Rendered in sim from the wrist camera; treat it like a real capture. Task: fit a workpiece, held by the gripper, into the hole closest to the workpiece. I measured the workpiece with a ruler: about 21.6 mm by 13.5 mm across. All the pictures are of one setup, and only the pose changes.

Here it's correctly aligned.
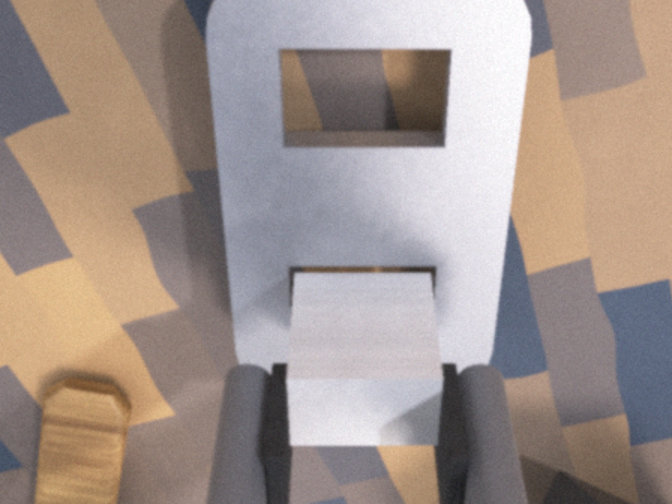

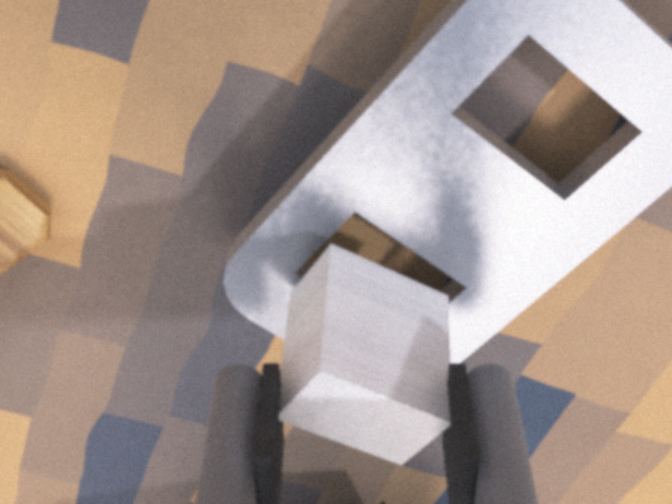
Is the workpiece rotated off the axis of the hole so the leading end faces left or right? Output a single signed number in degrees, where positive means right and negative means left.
3.3
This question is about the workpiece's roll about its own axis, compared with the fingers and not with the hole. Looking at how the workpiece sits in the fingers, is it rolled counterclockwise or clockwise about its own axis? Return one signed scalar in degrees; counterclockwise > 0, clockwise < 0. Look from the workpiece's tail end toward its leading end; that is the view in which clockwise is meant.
-30.3
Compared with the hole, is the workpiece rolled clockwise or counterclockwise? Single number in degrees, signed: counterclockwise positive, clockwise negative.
8.6
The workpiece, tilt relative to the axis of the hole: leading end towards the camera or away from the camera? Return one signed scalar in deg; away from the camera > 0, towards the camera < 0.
-9.3
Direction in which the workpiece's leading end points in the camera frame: [0.05, -0.72, 0.69]
